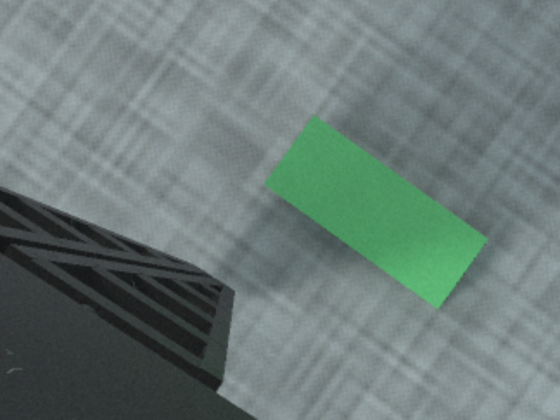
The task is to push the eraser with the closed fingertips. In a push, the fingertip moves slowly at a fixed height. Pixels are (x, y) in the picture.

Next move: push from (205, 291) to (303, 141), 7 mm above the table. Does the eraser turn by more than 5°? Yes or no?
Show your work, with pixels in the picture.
In the picture, it goes mostly up.
The center of mass is at (379, 212).
The push's line passes left of the center of mass.
Pushing up, left of the center of mass, turns it clockwise.
Answer: Yes
